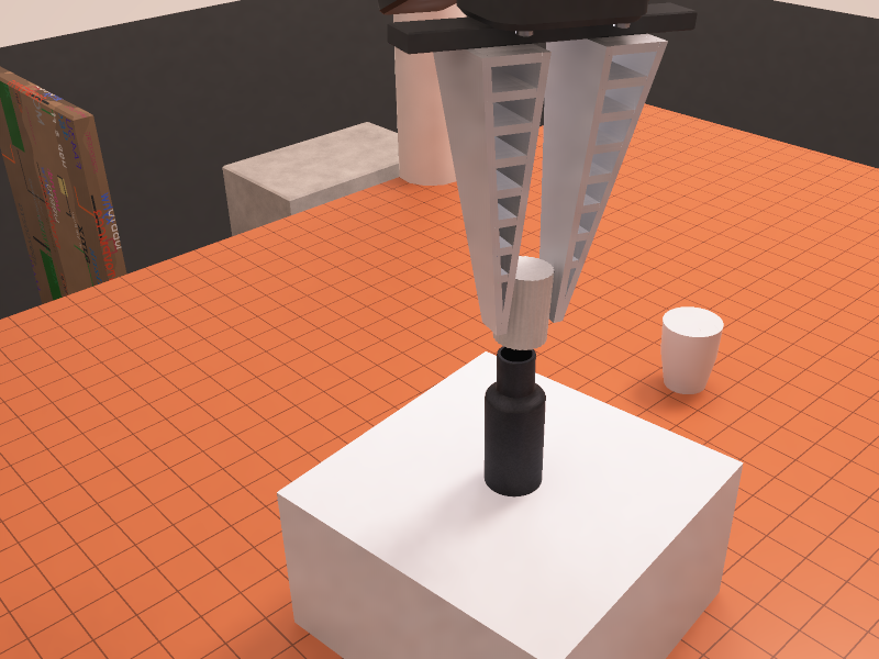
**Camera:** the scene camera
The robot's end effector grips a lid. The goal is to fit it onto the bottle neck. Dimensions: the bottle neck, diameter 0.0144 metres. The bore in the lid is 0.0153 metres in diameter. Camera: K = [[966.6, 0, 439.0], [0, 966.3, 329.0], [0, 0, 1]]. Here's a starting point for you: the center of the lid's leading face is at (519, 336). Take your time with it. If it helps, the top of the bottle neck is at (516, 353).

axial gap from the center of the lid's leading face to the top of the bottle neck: 0.77 cm
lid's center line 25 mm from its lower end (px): (525, 274)
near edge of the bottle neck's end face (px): (516, 364)
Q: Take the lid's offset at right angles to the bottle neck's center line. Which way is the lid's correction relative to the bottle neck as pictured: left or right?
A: Left
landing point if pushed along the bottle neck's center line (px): (519, 354)
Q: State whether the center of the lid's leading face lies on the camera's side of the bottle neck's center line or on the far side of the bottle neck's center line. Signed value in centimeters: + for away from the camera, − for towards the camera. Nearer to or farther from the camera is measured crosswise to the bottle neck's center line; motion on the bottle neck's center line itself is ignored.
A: -0.06
